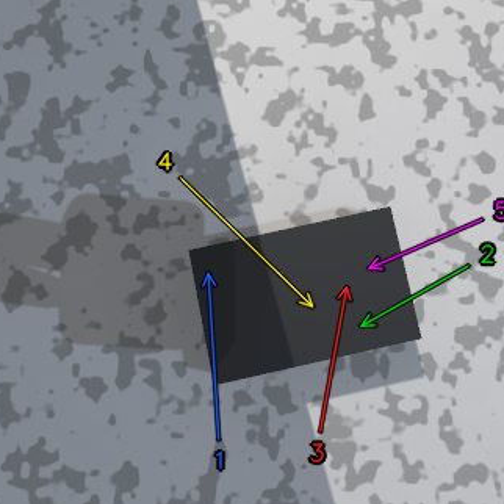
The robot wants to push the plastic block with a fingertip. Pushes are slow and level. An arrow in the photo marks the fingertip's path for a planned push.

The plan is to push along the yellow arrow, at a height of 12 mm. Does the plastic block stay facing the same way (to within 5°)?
No
